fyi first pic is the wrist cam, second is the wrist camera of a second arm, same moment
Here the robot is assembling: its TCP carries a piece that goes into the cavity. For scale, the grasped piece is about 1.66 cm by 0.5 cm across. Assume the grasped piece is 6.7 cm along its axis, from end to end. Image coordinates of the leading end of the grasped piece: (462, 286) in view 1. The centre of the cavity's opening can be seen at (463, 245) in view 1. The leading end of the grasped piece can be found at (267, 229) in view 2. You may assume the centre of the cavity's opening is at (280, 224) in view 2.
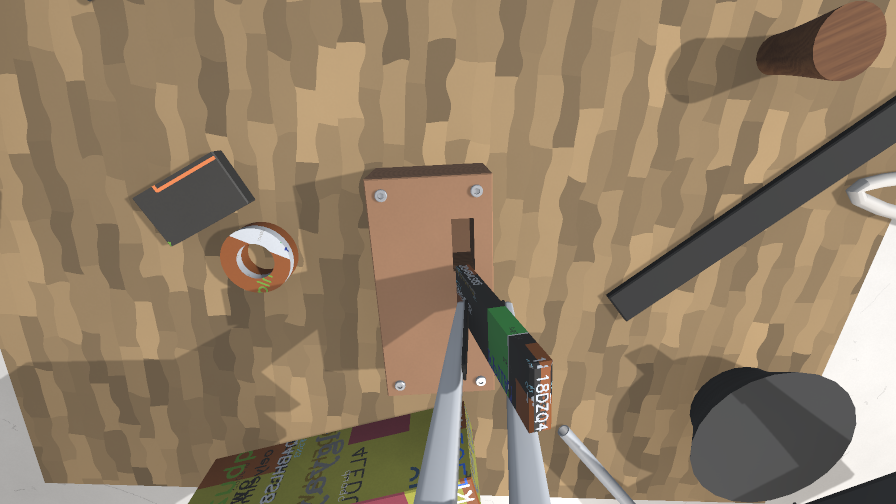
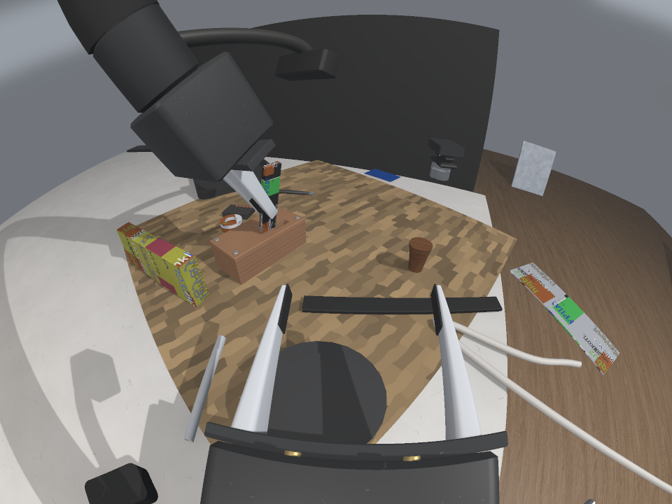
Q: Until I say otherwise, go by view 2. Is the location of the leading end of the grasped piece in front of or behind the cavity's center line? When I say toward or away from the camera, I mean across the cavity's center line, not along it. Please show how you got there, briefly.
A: View 2: tip at (267, 229), cavity at (280, 224)
View 1: tip at (462, 286), cavity at (463, 245)
Let g be the gap along the axis, d the offset away from view 2's camera, and s the offset to the right in view 2
s ≈ -12.5 mm
In view 2 it looks -3.3 mm out along the axis: 0.87 g + 0.5 d + 0.01 s = -3.3
In view 1 it looks 14.6 mm out along the axis: 0.32 g - 0.69 d - 0.65 s = 14.6
Solving: g = 1.4 mm, d = -8.7 mm
=> In front
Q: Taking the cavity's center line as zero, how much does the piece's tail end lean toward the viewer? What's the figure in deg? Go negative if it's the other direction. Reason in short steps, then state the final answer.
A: If it were straight, the piece would be seen about 59° from end-on
It's seen about 53° from end-on
Its tail end leans 59 - 53 = 6° toward the viewer, so its tip points away from the viewer
=> 6
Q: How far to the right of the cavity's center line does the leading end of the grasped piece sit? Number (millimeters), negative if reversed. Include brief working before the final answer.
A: Tip at (267, 229), cavity at (280, 224)
Gap along the axis ≈ 1.4 mm
Pushed straight in, it lands at (267, 230)
Its miss has a component of 12.8 px to the left
Scale that way ≈ 1.03 px/mm
Offset = 12.8 / 1.03 = 12.4 mm
=> -12.4
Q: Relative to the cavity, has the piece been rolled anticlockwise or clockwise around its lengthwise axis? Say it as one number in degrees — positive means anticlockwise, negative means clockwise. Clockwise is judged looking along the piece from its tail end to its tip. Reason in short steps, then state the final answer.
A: Across its tip, its midline runs from (261, 232) to (273, 226)
Matched to the cavity, that would run from (261, 232) to (273, 226)
So it's rolled about 0°
=> 0
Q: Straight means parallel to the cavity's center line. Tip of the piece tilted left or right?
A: Left
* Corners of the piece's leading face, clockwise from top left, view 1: (457, 267), (466, 266), (468, 304), (459, 306)
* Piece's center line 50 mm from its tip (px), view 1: (511, 356)
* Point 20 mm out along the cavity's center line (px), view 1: (467, 265)
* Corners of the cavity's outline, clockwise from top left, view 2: (270, 227), (284, 219), (289, 221), (275, 229)
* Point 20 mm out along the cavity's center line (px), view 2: (278, 206)
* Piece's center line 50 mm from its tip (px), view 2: (270, 182)
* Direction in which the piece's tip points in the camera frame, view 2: [-0.19, 0.75, 0.64]
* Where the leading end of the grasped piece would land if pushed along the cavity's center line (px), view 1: (462, 284)
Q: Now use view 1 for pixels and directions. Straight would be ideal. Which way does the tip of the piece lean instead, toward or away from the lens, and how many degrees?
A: Away from the lens, 2°
